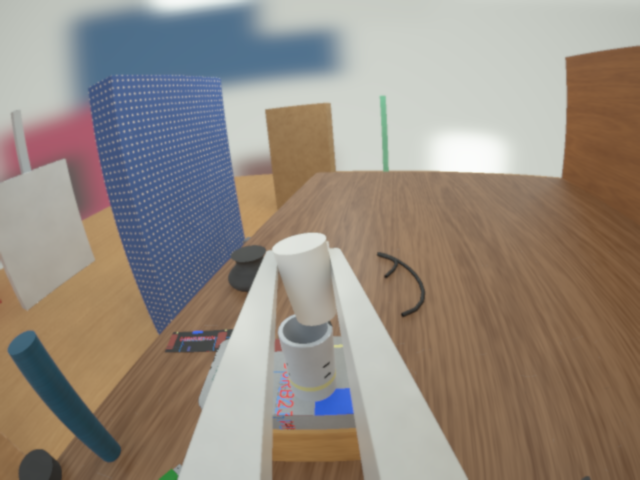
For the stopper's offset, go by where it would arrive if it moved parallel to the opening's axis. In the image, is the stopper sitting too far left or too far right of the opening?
Right
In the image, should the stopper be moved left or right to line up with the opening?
Left
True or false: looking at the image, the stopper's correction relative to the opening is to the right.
False
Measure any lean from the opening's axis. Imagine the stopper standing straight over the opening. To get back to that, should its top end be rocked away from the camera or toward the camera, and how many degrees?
Toward the camera, 5.3 degrees.
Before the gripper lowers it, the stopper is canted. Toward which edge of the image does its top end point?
Left
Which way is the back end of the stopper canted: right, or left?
It's canted left.
